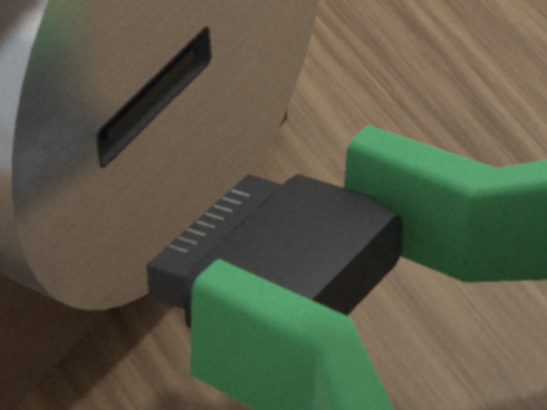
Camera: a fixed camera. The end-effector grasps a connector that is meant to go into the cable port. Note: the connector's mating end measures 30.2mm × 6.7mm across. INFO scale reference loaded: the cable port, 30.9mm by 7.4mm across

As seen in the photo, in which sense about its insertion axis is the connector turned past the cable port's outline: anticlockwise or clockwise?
clockwise

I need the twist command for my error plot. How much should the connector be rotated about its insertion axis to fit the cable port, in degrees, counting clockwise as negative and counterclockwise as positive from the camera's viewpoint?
8.5°

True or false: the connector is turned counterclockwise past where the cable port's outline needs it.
False

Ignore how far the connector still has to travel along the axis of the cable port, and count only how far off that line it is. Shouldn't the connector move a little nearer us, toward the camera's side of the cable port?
Yes

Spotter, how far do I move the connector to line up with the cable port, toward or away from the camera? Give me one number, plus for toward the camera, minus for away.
+5 mm

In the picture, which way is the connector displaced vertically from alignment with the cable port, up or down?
Down

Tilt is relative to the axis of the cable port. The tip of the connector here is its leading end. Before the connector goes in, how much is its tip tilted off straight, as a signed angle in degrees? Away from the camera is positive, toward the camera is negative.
+2.8°

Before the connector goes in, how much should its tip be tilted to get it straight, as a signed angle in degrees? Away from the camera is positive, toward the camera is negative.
-2.8°

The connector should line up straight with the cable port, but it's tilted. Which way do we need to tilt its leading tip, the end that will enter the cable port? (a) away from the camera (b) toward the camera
b

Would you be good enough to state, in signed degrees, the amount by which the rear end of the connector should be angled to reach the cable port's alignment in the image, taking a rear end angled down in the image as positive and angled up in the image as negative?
+4.7°

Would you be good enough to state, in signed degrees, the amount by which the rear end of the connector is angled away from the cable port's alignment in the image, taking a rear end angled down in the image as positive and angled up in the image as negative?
-4.7°

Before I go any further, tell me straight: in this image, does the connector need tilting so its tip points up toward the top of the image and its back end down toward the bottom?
Yes
